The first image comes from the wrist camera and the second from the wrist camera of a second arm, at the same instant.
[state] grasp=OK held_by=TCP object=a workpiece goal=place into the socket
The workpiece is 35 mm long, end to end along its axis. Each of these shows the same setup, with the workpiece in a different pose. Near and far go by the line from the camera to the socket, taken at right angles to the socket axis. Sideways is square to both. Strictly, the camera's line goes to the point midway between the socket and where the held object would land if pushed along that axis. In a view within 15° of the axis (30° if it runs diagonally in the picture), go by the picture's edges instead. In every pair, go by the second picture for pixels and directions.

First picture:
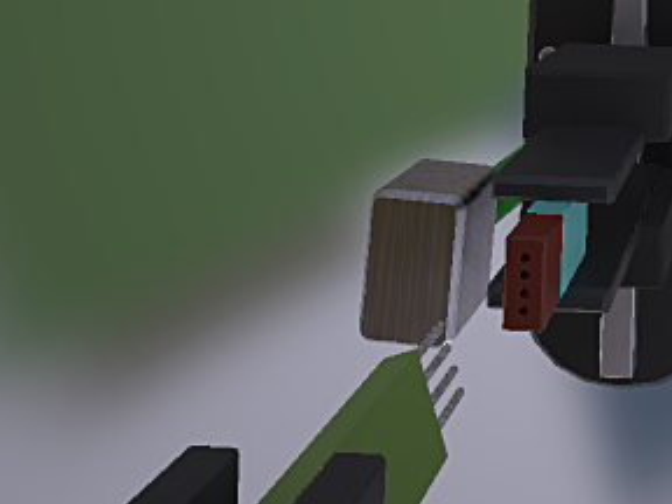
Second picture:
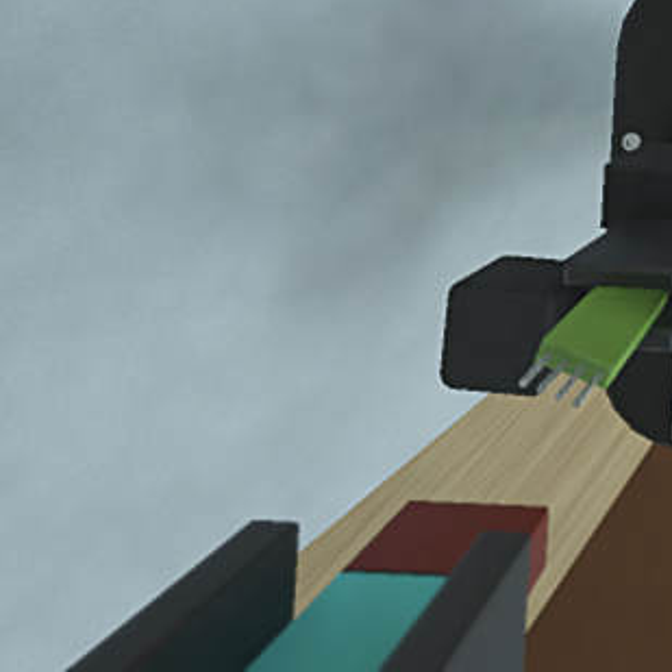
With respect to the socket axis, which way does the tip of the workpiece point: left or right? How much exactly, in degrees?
0°
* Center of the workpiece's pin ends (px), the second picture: (549, 393)

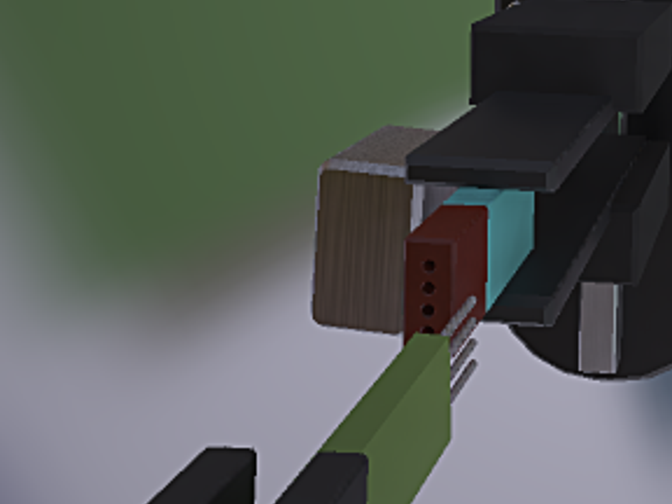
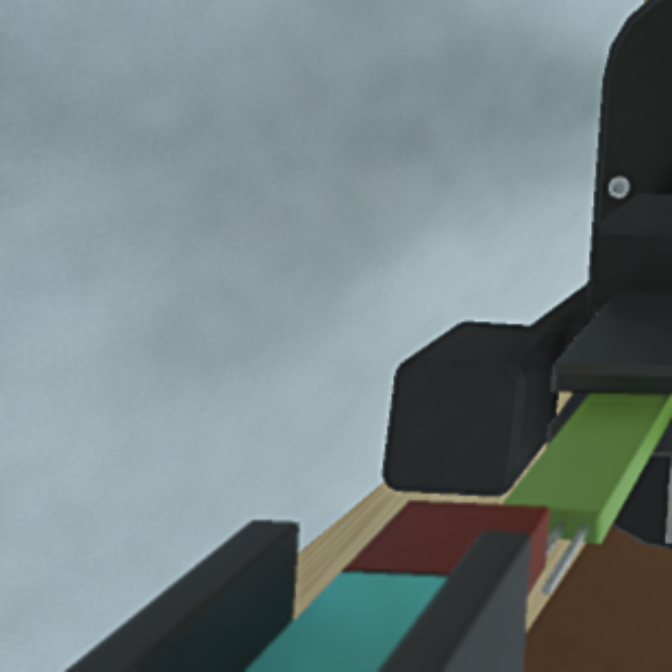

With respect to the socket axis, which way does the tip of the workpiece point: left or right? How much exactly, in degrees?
2° left
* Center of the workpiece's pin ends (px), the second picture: (508, 585)

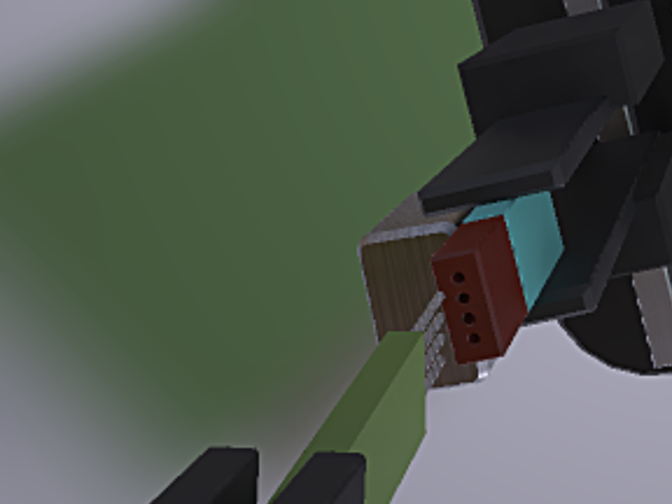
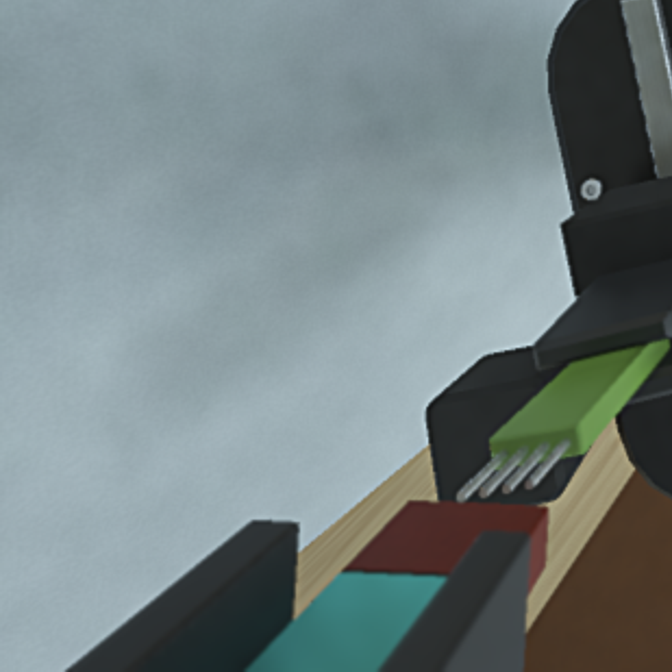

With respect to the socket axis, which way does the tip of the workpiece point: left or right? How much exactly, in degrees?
5° left
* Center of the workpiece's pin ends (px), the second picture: (494, 491)

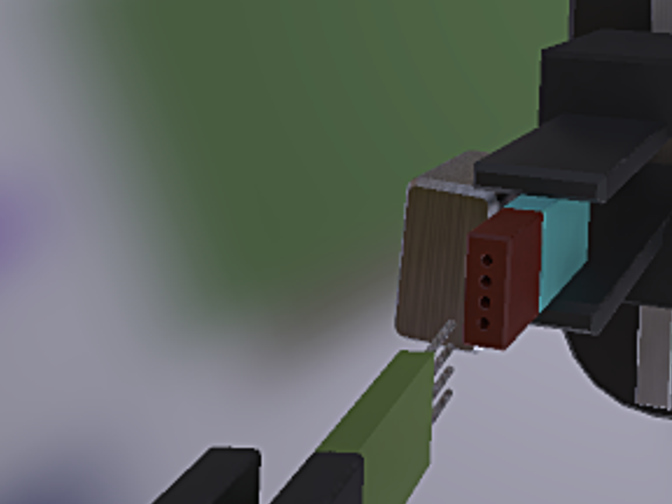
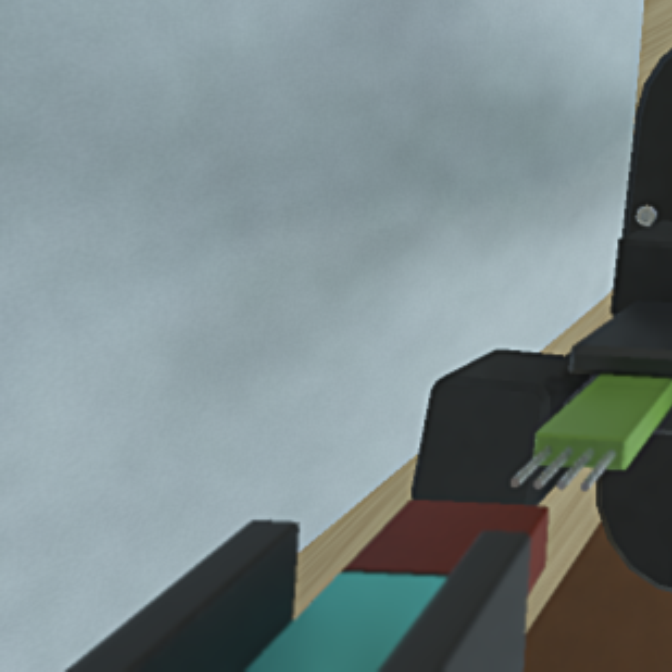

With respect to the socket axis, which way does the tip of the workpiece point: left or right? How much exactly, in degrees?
6° left
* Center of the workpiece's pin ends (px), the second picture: (550, 484)

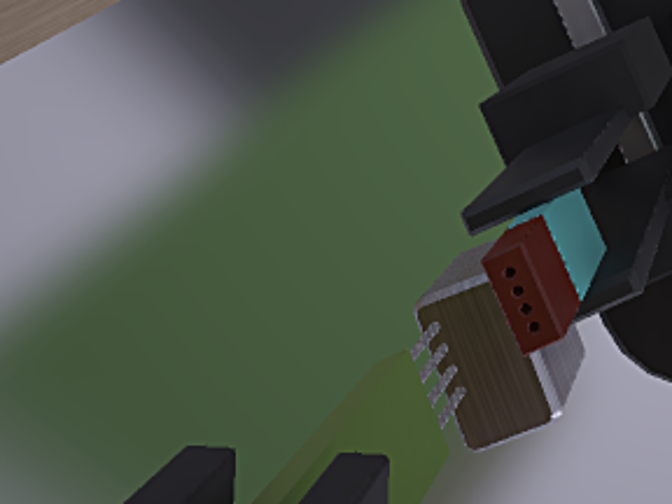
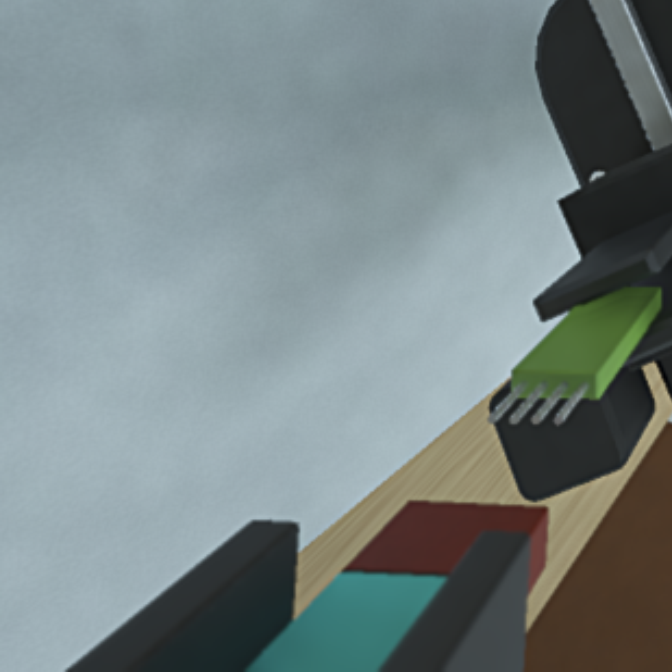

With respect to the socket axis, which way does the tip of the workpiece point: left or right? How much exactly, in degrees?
0°
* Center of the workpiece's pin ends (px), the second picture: (525, 420)

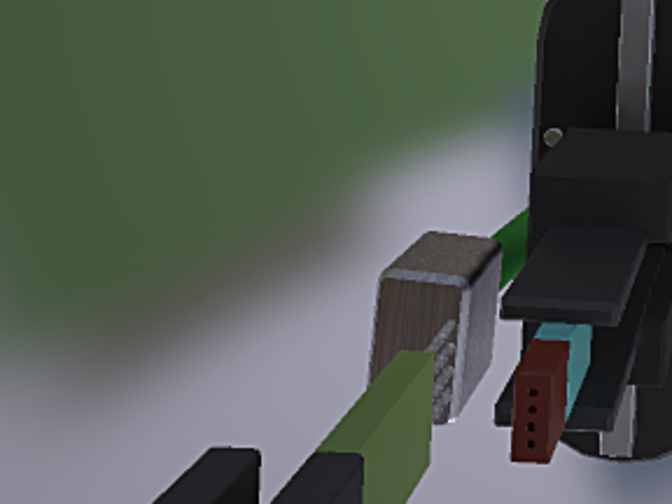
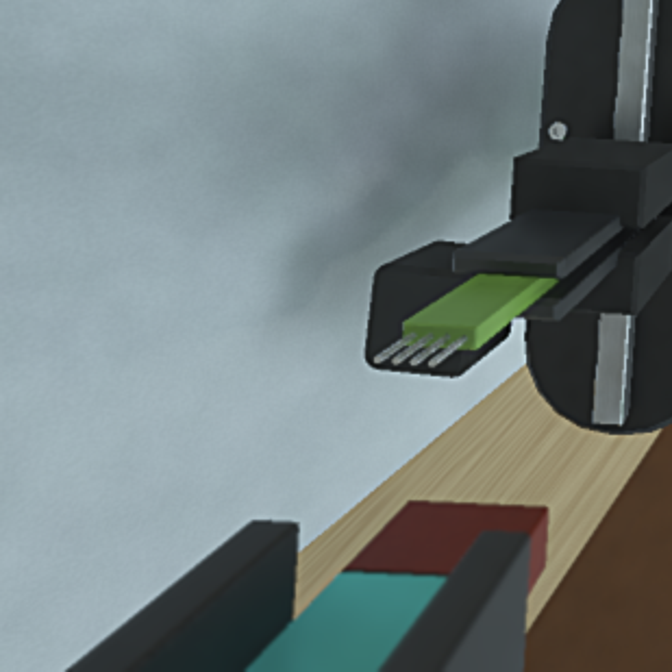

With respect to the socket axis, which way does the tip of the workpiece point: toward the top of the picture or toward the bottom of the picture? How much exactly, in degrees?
0°
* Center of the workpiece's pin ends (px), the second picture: (404, 361)
